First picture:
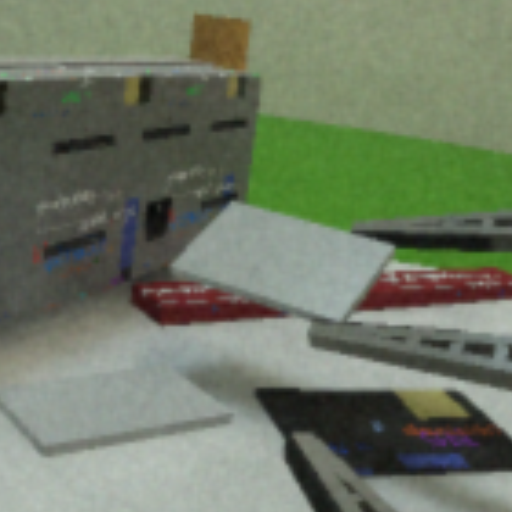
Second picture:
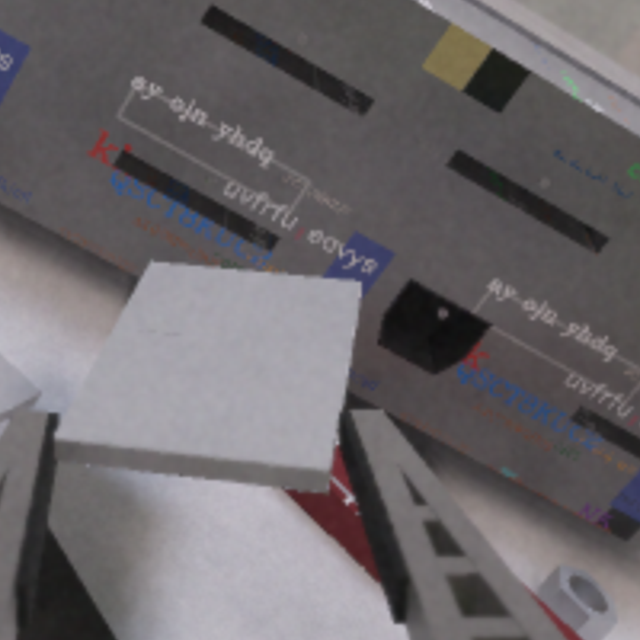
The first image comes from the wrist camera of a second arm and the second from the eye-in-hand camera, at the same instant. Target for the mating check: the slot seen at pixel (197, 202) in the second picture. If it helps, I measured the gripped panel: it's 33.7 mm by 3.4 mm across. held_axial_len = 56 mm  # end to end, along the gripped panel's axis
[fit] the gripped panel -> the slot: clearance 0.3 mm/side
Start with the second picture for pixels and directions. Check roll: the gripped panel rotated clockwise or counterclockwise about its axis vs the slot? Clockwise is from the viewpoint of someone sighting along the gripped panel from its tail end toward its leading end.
Counterclockwise

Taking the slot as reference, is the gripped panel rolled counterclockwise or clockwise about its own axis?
Counterclockwise

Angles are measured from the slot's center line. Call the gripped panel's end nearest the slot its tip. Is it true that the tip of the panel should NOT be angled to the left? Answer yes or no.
no

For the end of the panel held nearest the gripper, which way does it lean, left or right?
left

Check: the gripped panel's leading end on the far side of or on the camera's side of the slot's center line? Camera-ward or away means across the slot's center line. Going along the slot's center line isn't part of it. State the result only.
Camera's side

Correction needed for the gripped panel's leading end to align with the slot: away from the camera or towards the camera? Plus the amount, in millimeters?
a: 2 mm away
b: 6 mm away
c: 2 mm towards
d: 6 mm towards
b

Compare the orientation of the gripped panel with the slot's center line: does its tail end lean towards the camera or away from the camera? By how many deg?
Towards, 4°

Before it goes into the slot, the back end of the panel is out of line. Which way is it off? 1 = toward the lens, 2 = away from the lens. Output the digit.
1
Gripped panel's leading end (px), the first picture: (202, 236)
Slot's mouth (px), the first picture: (76, 243)
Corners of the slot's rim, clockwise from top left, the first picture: (44, 247), (105, 229), (104, 240), (43, 259)
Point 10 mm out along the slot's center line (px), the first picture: (101, 250)
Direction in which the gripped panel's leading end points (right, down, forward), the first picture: [-0.74, -0.28, 0.61]
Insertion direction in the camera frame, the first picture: [-0.82, -0.26, 0.51]
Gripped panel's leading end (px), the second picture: (254, 280)
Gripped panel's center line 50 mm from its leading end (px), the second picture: (197, 440)
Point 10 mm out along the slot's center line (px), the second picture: (193, 225)
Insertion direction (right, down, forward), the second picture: [0.06, -0.43, 0.90]
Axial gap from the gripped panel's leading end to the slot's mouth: 40 mm
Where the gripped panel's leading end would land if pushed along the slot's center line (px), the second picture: (260, 178)
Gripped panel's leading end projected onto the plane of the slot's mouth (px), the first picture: (92, 208)

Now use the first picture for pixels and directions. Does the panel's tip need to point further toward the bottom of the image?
Yes

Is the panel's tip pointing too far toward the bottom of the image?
No
